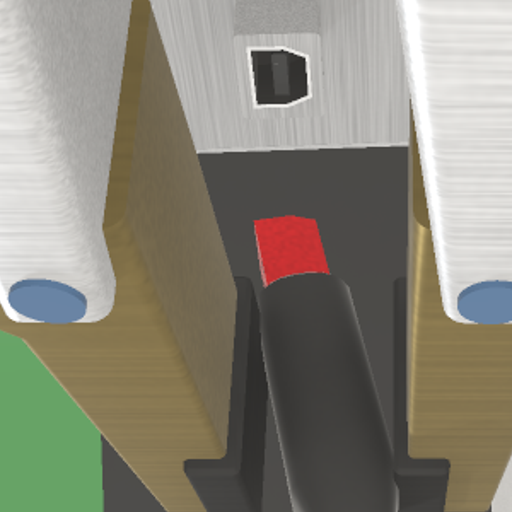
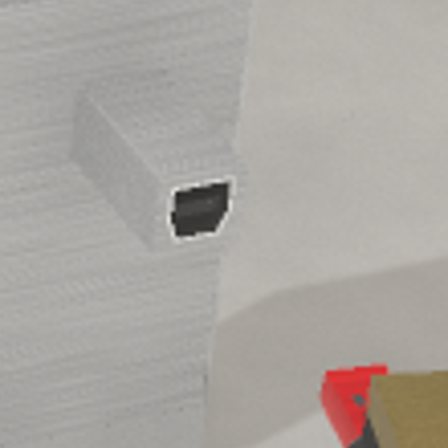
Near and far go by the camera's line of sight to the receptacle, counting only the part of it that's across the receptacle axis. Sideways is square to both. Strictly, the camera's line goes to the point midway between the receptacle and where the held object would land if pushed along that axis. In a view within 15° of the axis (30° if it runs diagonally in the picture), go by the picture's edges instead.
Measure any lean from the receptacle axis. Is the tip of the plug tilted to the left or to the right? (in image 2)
The tip is tilted to the right.
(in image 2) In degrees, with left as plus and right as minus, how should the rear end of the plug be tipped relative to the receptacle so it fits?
-11°
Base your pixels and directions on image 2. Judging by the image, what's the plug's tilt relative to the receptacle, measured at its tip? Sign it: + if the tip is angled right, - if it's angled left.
11°
